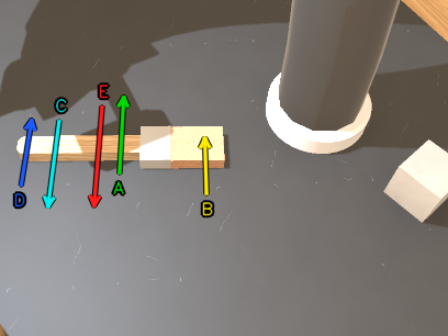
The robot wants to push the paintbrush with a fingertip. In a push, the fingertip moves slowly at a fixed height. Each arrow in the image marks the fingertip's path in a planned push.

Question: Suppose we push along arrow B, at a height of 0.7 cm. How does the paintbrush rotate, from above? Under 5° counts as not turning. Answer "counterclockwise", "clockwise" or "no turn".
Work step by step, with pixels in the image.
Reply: The push goes from (206, 193) to (204, 138).
In the image, it goes mostly up.
The center of mass is at (135, 147).
The push's line passes right of the center of mass.
Pushing up, right of the center of mass, turns it counterclockwise.
Answer: counterclockwise
